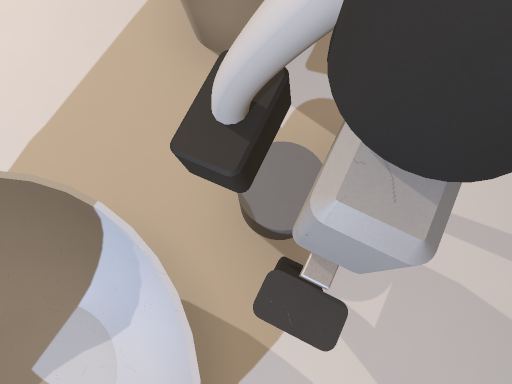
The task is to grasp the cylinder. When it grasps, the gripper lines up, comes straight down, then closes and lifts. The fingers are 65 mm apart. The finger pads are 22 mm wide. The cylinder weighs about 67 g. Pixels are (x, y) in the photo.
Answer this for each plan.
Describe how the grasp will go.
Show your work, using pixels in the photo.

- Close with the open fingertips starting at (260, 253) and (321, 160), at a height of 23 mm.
Way in: clear.
The fingers overlap it by 16 mm from their tips.
Width at the pads: 48 mm
Once gripped, the pads press on it head-on.
Weight: about 67 g
Center of mass: (280, 193), 10 mm horizontally from the middle of where it's gripped
The pads can hold that.
Answer: It's held firmly, and lifts cleanly.
